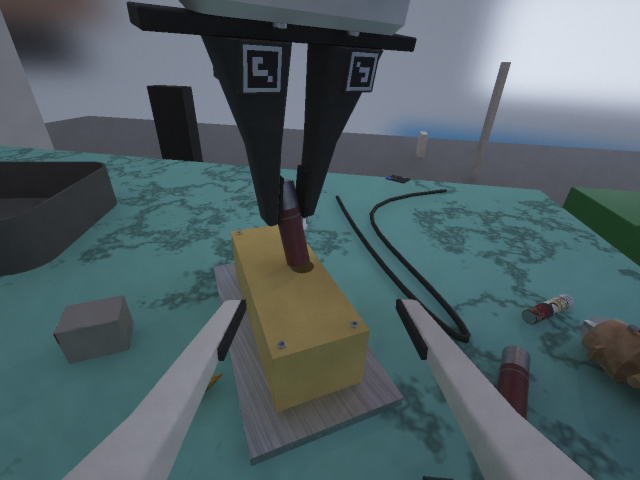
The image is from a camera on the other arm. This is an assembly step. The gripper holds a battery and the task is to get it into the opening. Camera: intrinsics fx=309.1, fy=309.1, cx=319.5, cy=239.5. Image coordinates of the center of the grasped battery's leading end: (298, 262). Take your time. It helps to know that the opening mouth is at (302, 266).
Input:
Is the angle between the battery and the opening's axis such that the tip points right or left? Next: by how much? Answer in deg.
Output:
11.5° right

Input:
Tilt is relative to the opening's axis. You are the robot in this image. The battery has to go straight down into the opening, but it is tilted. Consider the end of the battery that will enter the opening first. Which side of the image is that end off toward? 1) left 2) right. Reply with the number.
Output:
2

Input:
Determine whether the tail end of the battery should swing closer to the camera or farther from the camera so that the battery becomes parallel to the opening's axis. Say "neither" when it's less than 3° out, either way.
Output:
Closer

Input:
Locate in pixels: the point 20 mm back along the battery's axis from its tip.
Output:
(291, 231)

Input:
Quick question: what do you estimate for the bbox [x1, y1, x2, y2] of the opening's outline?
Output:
[290, 259, 314, 273]

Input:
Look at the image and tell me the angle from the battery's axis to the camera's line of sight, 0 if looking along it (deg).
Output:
68.5

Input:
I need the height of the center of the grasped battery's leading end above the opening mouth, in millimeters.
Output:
3.7

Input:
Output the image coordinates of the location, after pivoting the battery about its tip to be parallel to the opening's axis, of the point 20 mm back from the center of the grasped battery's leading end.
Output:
(298, 233)

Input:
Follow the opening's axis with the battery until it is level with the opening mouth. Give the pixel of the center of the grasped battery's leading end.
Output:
(298, 267)
